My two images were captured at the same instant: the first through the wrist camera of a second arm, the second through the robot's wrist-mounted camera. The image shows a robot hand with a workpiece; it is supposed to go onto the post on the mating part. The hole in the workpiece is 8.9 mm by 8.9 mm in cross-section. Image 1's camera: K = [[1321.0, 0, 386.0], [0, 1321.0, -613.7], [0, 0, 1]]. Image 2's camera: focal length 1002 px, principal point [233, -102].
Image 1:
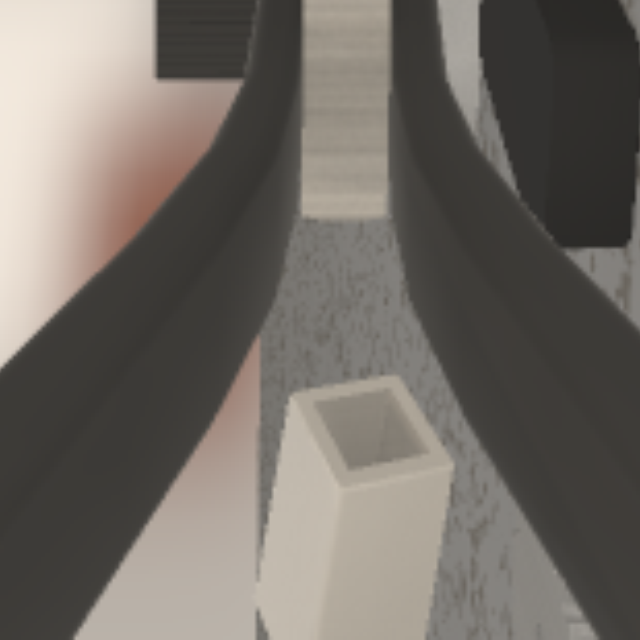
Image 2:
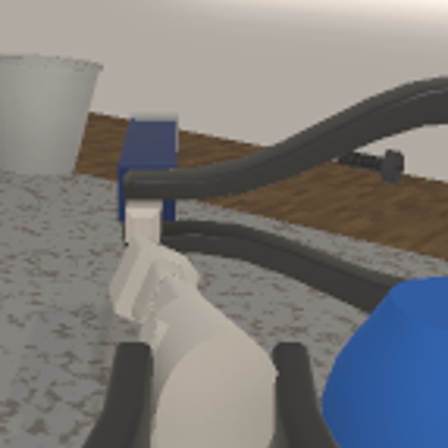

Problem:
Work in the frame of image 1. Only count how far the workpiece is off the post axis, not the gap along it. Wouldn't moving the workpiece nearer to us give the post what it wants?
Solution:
No
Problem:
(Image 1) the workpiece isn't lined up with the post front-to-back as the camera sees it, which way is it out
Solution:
forward, toward the camera
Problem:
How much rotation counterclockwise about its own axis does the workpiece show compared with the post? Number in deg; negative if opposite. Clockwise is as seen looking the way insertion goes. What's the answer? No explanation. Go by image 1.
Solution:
-25
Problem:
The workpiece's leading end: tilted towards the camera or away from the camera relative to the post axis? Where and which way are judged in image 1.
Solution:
away
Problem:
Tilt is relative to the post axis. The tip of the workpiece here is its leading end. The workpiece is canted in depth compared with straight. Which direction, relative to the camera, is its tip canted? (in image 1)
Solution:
Away from the camera
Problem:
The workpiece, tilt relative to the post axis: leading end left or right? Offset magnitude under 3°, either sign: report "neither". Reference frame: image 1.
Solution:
right
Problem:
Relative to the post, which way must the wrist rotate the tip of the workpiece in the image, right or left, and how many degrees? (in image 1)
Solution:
Left, 9 degrees
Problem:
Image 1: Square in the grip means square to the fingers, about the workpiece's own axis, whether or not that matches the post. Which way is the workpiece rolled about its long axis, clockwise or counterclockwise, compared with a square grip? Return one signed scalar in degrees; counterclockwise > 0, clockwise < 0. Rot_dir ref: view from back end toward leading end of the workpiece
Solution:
-24
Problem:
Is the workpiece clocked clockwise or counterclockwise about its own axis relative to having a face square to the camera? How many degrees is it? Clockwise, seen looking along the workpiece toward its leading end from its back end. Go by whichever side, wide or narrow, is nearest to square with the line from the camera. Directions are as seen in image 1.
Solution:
33° clockwise
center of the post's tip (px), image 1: [344, 203]
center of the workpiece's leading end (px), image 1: [370, 427]
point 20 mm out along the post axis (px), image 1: [340, 390]
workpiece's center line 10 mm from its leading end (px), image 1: [353, 530]
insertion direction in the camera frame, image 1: [0.02, -1.00, -0.09]
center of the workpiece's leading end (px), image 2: [147, 273]
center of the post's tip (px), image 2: [142, 228]
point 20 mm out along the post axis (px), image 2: [138, 256]
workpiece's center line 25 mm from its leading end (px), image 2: [160, 298]
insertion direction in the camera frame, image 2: [-0.05, 0.02, 1.00]
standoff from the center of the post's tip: 22.1 mm
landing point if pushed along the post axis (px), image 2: [150, 241]
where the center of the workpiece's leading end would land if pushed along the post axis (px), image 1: [374, 218]
